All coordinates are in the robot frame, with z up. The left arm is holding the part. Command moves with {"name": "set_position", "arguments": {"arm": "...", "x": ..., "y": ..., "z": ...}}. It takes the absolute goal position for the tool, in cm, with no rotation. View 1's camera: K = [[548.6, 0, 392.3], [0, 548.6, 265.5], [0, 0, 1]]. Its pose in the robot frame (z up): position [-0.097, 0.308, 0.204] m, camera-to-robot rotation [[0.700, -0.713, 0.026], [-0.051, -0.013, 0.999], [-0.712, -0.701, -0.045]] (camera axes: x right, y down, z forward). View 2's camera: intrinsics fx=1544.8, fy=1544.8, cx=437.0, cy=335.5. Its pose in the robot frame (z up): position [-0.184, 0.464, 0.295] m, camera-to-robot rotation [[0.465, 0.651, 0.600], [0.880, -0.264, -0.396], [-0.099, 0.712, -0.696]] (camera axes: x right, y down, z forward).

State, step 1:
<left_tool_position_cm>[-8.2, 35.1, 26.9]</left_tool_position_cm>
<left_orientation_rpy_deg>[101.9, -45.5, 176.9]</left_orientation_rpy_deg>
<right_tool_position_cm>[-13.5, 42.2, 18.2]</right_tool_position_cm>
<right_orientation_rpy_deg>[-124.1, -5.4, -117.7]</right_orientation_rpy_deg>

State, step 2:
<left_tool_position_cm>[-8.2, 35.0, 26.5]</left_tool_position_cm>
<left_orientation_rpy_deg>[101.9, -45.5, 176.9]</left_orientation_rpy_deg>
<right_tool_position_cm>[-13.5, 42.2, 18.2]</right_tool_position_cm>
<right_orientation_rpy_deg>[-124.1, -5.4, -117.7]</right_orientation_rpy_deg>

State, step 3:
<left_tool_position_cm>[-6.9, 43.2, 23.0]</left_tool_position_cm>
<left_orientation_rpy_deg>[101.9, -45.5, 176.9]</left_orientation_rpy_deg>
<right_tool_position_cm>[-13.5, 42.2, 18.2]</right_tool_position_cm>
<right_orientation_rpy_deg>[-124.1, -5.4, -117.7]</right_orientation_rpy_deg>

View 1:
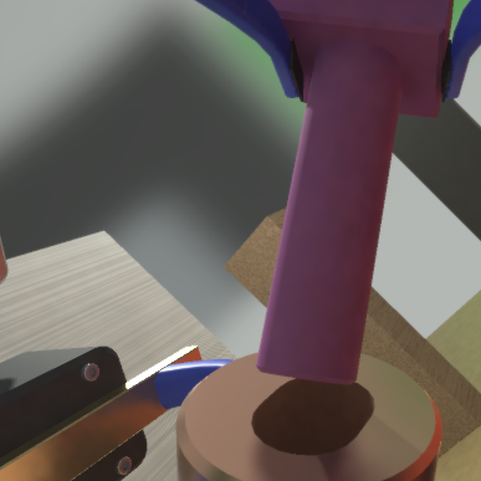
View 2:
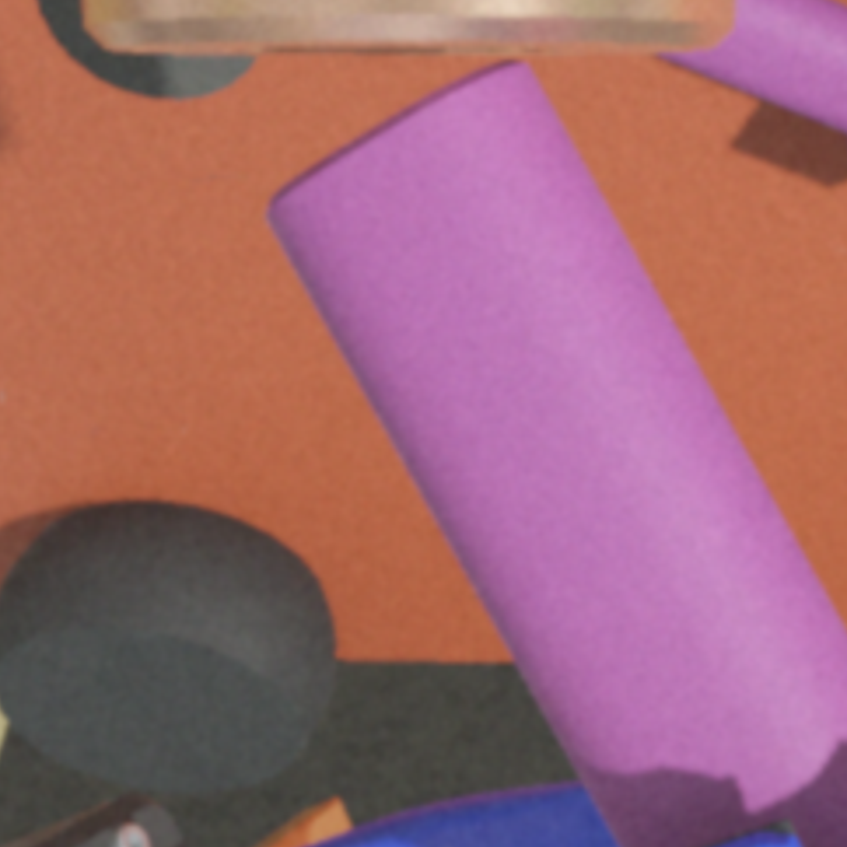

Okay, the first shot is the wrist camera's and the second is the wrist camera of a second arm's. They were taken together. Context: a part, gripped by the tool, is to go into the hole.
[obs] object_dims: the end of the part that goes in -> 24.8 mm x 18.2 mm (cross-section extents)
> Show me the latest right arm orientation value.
[-124.1, -5.4, -117.7]
